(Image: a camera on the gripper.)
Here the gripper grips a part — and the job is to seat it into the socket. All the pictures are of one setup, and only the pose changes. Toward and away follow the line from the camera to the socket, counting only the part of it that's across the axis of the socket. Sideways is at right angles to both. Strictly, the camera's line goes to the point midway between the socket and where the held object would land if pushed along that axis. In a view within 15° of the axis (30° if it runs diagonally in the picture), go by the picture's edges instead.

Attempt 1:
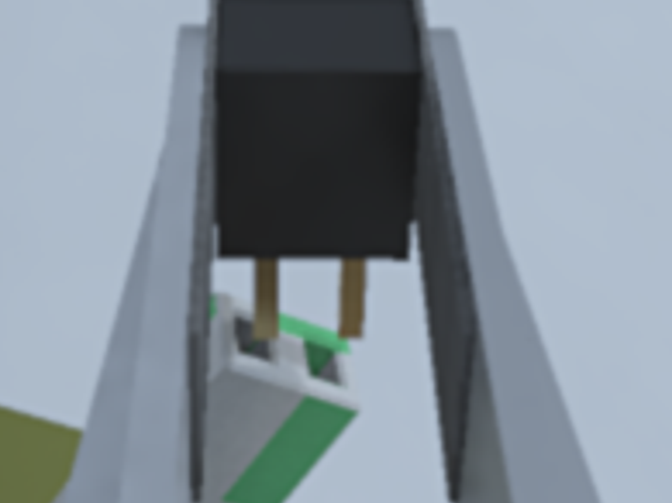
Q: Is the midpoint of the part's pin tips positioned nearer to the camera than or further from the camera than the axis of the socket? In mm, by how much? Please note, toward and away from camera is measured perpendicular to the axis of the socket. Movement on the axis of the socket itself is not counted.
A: 0 mm

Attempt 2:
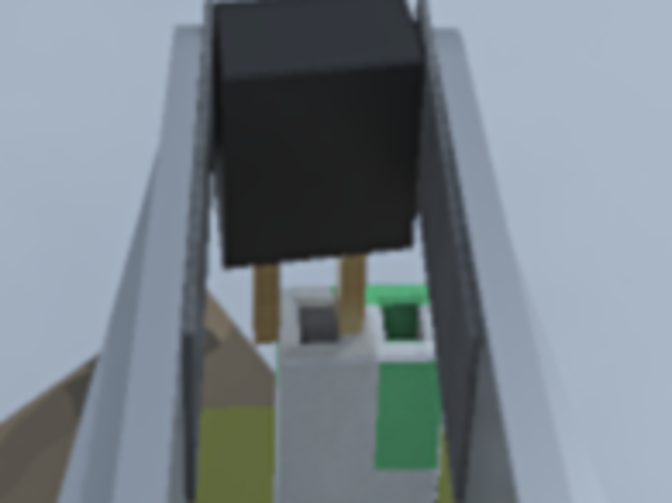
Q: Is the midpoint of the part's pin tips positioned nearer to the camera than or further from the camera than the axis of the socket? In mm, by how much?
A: Nearer, 1 mm

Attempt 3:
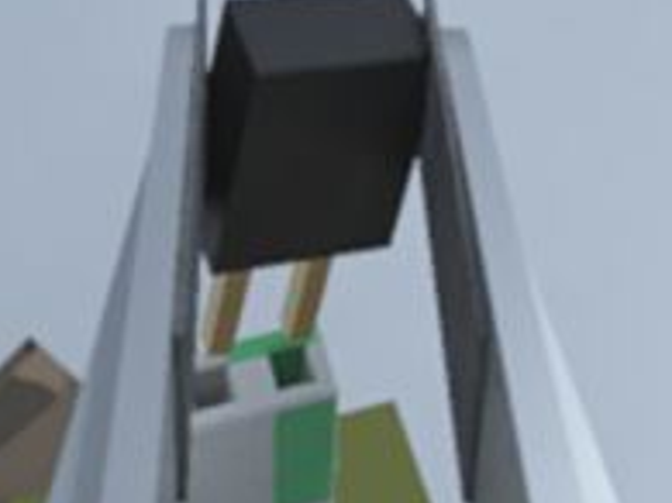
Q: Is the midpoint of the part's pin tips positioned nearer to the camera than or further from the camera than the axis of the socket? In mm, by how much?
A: Nearer, 2 mm

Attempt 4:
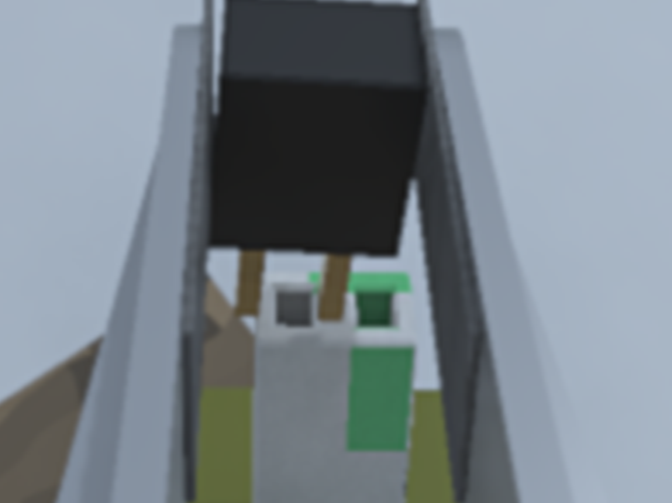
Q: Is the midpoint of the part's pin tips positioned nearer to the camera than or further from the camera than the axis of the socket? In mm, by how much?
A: Nearer, 3 mm

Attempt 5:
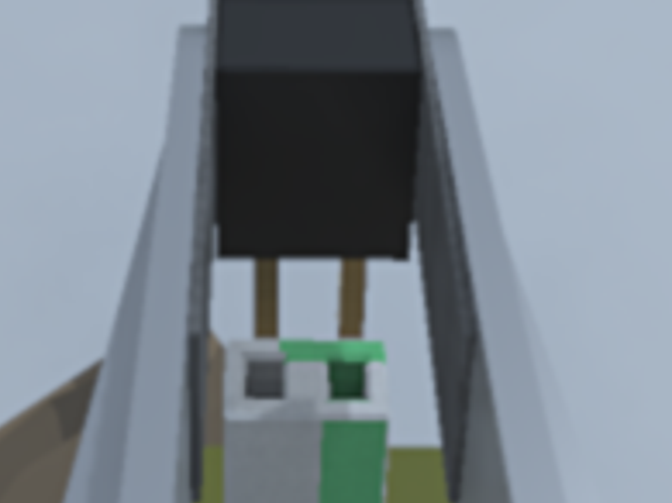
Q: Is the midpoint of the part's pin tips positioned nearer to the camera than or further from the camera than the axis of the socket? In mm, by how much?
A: 0 mm

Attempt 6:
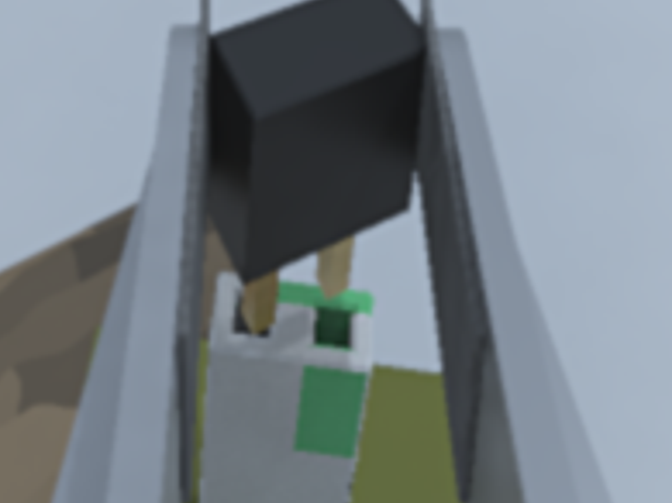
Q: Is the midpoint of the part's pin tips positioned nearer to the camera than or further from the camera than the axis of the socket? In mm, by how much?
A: Nearer, 1 mm

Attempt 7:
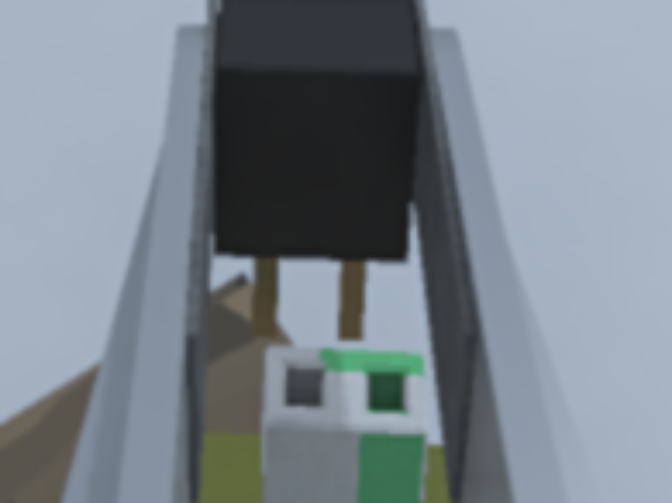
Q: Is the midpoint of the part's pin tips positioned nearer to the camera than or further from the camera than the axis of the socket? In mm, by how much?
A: 0 mm
